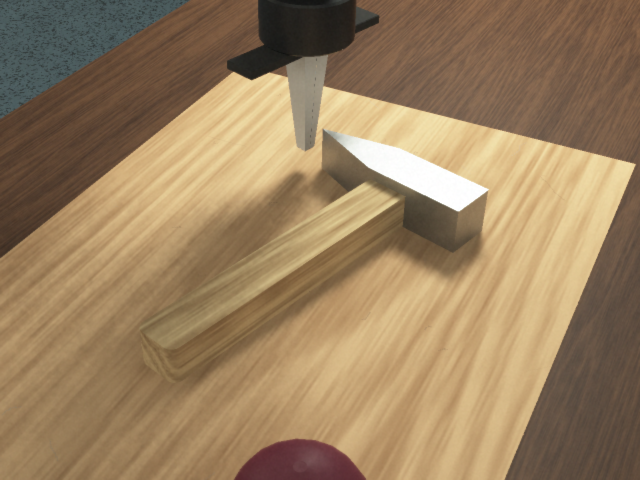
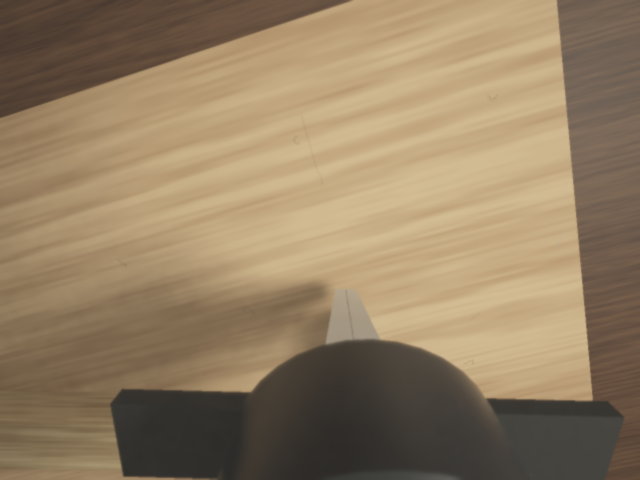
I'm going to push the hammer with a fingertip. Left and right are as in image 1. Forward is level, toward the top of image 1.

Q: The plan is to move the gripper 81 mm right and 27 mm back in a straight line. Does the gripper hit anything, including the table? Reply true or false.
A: true
